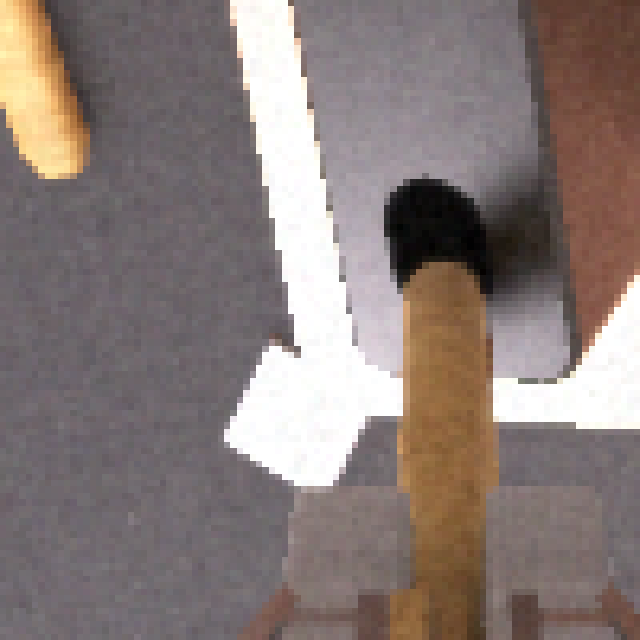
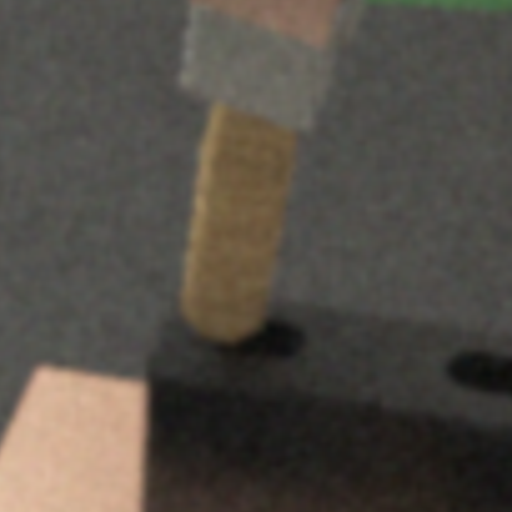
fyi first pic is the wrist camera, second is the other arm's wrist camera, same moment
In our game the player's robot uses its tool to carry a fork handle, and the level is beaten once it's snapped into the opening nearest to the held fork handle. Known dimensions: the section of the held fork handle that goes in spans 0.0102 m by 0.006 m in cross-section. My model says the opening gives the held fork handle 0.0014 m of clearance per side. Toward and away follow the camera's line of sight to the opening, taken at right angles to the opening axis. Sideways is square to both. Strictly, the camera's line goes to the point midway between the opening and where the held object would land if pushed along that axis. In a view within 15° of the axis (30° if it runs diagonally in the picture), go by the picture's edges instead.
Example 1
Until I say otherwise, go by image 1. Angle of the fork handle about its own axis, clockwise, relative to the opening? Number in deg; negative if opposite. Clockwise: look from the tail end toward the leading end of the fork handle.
-6
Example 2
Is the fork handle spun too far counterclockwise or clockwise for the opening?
Counterclockwise
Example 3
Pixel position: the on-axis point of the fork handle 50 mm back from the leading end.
[449, 570]
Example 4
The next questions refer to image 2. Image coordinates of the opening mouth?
[255, 335]
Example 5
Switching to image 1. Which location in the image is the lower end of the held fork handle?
[448, 305]
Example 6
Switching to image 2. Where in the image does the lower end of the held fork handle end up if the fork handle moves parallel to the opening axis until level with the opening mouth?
[220, 332]
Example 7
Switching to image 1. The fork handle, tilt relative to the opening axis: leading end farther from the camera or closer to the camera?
farther
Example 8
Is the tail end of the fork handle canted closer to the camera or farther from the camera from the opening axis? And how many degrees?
closer, 20°
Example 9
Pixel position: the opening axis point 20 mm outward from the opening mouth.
[343, 368]
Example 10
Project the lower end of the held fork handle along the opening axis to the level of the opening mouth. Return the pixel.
[452, 300]
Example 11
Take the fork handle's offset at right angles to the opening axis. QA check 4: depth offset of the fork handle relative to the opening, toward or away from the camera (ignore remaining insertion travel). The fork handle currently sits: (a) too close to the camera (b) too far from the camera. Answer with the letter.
b
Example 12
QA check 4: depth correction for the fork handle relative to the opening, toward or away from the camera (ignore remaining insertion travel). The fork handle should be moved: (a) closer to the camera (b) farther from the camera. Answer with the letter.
a
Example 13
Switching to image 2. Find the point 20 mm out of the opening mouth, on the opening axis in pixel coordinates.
[266, 199]
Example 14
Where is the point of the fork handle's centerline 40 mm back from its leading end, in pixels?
[252, 131]
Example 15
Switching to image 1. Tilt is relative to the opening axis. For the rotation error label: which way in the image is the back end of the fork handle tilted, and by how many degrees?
Right, 11°
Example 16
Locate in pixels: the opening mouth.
[438, 251]
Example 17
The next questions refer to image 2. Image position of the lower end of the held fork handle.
[220, 326]
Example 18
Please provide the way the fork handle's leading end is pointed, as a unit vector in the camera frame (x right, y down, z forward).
[-0.11, 0.56, 0.82]
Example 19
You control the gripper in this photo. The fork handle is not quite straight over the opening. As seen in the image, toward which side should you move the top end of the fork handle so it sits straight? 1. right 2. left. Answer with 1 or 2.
2
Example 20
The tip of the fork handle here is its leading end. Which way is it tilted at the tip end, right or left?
left
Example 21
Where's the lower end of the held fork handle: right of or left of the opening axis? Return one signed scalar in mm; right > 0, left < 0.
-4.4
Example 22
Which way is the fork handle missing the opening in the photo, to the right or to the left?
It's missing it to the left.
